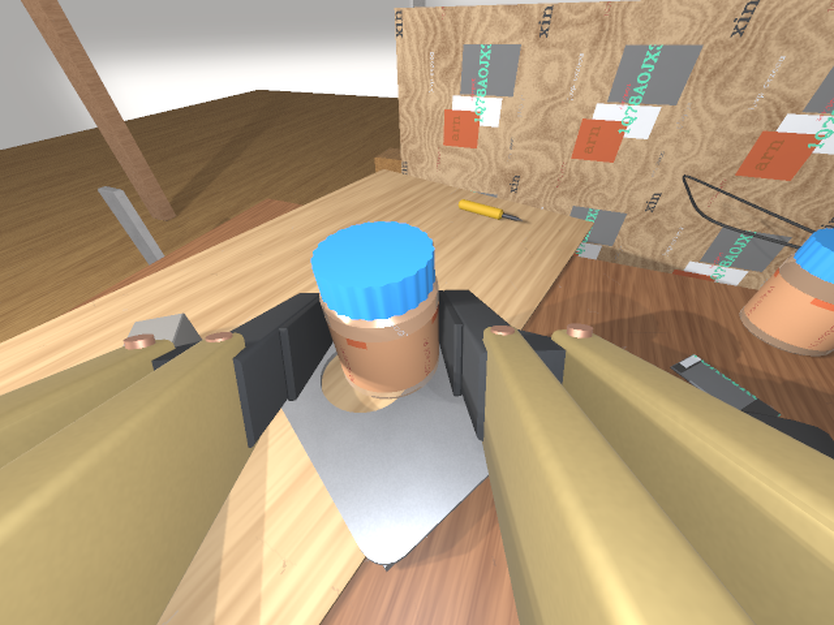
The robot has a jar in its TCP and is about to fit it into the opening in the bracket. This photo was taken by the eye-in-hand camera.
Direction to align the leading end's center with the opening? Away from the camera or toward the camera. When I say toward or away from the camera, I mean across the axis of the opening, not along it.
Away
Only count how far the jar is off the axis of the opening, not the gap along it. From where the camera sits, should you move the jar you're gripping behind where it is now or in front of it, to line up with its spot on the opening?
Behind
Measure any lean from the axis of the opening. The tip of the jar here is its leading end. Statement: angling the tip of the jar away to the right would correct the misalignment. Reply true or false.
false
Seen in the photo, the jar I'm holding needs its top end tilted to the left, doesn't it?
No
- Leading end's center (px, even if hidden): [391, 360]
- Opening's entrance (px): [365, 372]
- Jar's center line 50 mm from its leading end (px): [374, 258]
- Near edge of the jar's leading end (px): [398, 396]
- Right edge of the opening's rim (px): [409, 364]
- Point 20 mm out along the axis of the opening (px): [360, 343]
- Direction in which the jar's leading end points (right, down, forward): [0.06, 0.74, 0.68]
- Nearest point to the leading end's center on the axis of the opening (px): [360, 347]
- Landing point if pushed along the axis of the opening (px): [394, 384]
